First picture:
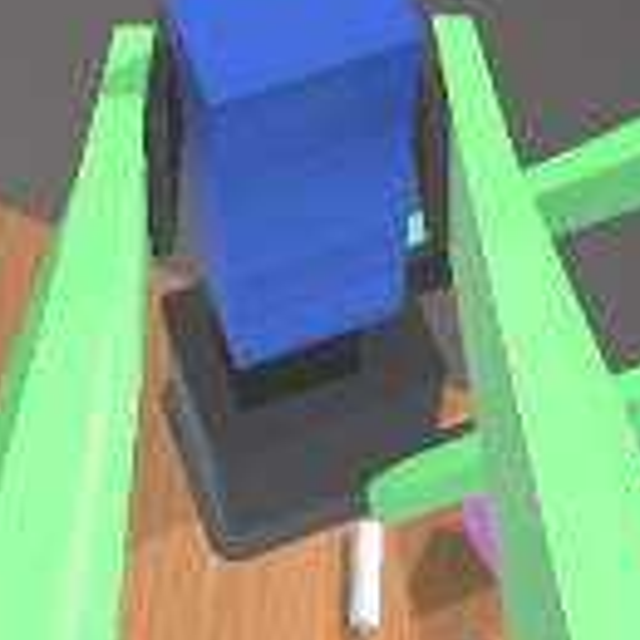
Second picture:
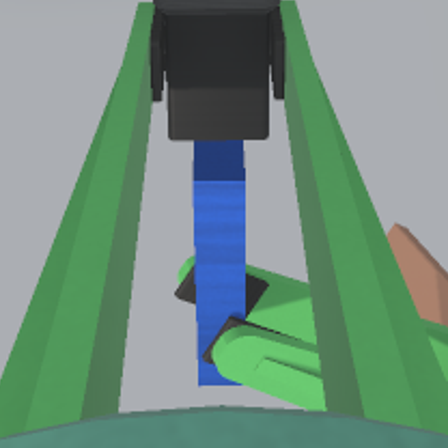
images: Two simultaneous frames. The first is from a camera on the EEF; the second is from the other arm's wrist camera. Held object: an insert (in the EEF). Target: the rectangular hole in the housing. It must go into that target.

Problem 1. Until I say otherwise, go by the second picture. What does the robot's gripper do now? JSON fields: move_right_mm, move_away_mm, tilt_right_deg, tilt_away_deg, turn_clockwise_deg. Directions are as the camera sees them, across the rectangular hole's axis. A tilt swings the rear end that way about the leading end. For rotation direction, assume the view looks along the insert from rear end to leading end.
{"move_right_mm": 0.0, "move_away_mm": 0.0, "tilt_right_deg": 0, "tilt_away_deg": 0, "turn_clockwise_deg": 0}
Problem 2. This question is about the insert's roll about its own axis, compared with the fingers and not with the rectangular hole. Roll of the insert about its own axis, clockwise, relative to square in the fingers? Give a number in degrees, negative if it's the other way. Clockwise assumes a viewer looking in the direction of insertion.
-18.9
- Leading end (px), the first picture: (301, 292)
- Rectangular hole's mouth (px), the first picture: (302, 337)
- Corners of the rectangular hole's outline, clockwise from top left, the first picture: (206, 318), (361, 264), (399, 356), (241, 413)
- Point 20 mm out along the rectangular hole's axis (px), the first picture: (299, 237)
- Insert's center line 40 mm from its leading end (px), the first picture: (294, 40)
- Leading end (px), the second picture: (218, 157)
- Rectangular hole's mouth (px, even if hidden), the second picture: (218, 107)
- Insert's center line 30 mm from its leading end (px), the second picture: (221, 299)
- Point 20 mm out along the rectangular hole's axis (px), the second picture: (219, 209)
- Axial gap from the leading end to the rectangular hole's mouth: 9.5 mm
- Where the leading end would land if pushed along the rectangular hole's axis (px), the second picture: (218, 107)
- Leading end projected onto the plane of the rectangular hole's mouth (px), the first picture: (302, 337)
